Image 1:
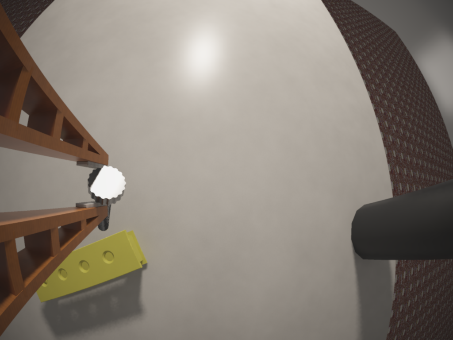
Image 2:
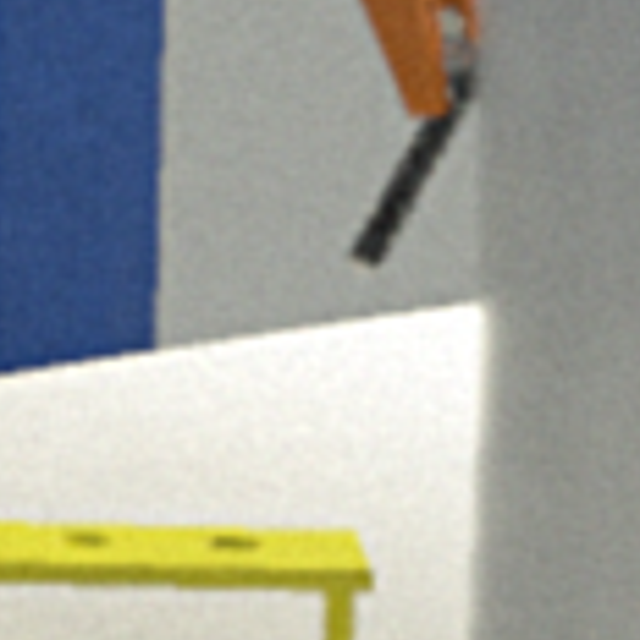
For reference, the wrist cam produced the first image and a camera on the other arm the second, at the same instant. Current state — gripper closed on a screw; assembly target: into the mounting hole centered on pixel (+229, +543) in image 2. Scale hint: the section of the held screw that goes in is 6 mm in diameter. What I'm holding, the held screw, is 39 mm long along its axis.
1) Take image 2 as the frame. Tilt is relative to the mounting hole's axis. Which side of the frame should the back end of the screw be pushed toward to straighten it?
Left
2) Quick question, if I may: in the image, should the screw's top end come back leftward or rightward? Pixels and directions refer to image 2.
It should come back 27° leftward.
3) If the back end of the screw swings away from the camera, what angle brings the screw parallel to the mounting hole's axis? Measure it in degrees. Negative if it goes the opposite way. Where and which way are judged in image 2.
-16
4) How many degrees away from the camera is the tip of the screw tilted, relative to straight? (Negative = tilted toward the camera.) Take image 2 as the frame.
-16°
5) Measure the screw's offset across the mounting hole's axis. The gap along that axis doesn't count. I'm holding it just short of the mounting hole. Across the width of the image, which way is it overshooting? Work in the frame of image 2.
To the right.
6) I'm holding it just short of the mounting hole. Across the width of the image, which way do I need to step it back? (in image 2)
To the left.
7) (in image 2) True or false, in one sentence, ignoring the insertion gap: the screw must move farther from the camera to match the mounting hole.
False, it must not move farther from the camera.
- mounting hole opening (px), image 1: (108, 257)
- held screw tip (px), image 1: (103, 226)
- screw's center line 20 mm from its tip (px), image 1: (104, 206)
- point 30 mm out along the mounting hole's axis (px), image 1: (91, 262)
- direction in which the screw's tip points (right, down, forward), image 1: [-0.50, 0.62, 0.61]
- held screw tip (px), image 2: (360, 268)
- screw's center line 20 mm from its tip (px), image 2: (422, 158)
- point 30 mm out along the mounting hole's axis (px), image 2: (235, 338)
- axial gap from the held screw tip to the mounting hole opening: 40 mm
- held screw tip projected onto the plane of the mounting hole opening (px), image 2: (350, 526)
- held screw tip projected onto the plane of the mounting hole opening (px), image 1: (122, 228)
